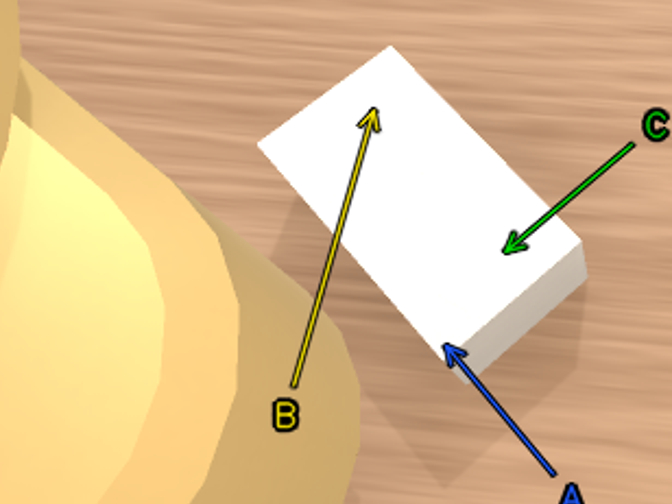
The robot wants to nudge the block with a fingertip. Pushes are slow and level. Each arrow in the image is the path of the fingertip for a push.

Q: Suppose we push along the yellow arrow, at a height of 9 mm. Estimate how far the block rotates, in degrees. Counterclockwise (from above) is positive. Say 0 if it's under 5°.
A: -38
